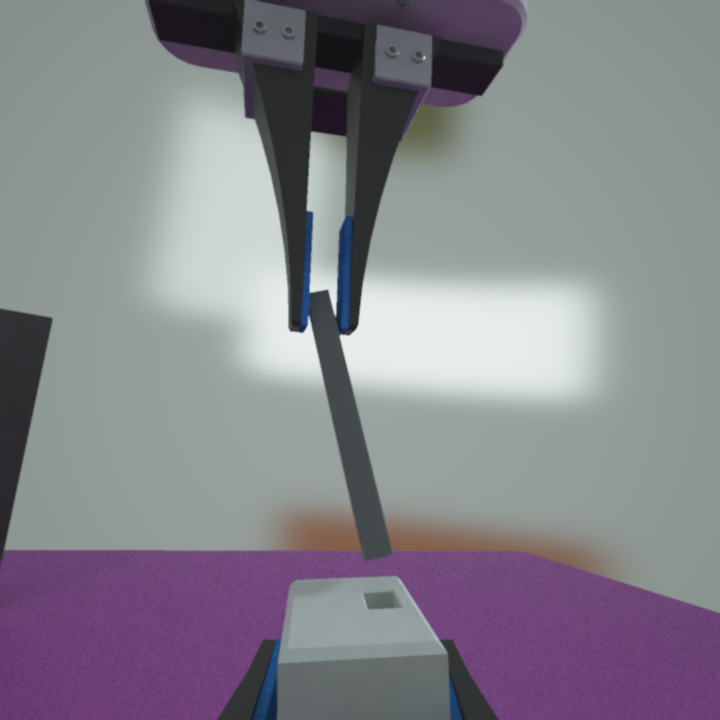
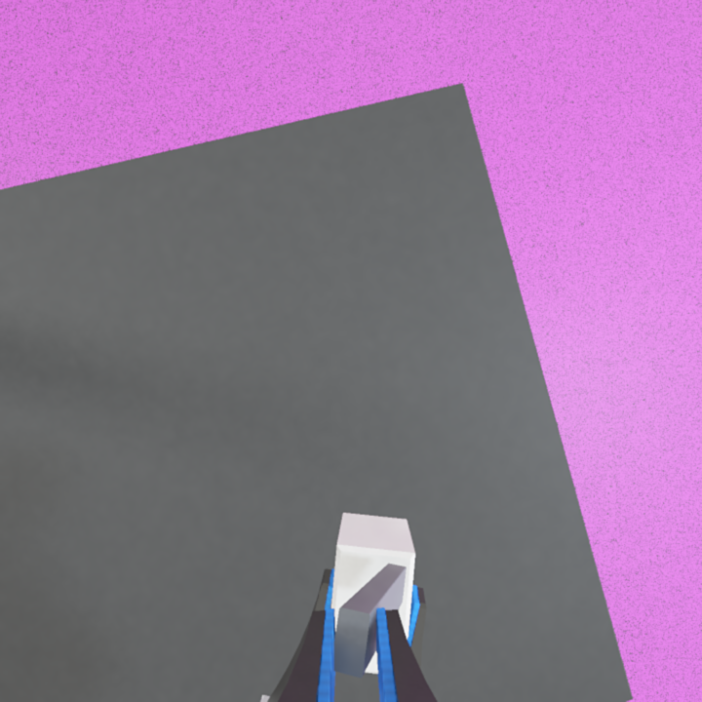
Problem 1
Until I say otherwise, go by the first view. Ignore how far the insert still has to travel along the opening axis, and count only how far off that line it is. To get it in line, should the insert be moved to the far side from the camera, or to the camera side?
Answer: To the camera side, 12 mm.
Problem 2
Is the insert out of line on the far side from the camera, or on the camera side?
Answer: On the far side from the camera, 12 mm.
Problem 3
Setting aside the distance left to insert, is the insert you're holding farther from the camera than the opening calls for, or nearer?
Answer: Farther
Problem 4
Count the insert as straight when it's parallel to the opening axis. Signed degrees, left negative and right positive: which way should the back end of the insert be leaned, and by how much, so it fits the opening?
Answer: +13°
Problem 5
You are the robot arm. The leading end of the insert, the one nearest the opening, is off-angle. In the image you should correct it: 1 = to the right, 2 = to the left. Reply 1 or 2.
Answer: 2
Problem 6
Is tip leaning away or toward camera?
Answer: toward
